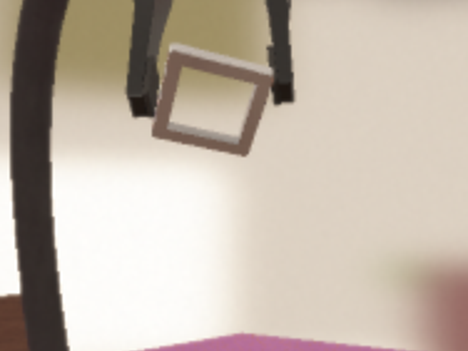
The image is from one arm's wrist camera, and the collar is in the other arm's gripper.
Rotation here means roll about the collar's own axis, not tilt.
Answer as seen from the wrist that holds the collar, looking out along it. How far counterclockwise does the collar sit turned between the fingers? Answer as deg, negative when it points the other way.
+22
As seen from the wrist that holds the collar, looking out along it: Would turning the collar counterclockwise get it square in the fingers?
no
